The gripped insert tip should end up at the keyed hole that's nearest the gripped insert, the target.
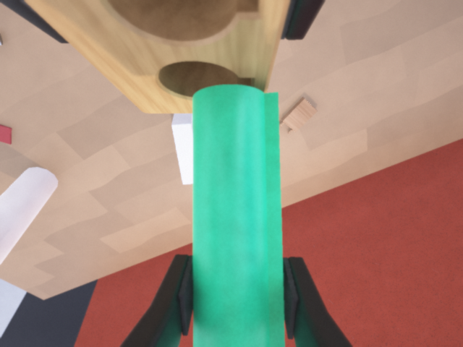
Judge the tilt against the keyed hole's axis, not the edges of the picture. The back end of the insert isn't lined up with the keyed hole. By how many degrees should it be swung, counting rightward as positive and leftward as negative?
-2°
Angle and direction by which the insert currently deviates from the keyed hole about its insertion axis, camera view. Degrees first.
9° counterclockwise
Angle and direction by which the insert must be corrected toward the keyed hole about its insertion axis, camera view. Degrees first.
9° clockwise
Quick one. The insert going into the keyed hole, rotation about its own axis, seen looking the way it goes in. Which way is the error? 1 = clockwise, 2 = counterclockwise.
2
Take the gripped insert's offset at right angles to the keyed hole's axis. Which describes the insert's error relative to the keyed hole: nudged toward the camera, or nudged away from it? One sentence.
It's nudged away from the camera.
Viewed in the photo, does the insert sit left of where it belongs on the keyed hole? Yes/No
No
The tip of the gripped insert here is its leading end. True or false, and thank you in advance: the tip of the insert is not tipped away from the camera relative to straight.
True
